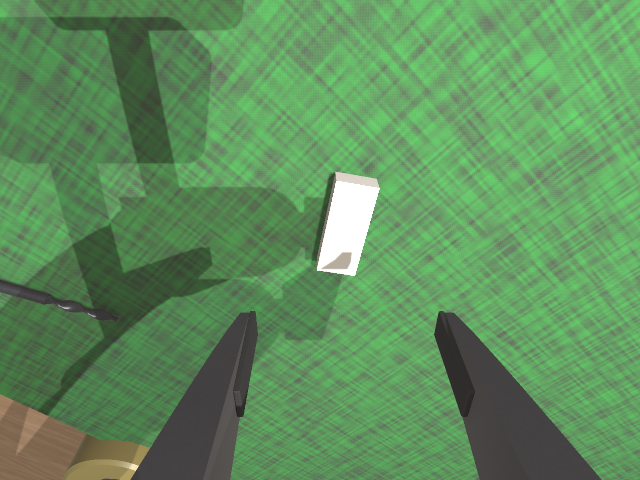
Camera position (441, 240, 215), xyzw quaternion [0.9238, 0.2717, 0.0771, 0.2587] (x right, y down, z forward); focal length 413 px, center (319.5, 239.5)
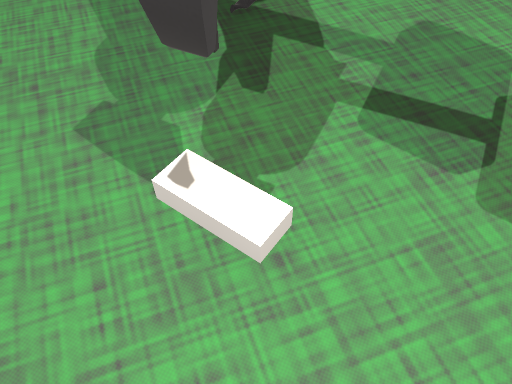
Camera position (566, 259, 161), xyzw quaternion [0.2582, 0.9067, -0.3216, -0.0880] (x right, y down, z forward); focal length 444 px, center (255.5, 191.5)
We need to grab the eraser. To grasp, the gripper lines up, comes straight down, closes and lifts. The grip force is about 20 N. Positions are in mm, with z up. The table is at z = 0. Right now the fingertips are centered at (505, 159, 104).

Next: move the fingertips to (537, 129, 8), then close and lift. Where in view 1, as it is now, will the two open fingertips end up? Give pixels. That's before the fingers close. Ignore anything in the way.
(300, 266) and (405, 266)

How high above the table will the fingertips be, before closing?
8 mm

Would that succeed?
Yes

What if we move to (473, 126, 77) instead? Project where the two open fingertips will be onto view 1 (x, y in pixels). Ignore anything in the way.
(163, 296) and (312, 296)

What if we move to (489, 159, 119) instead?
(208, 333) and (409, 333)
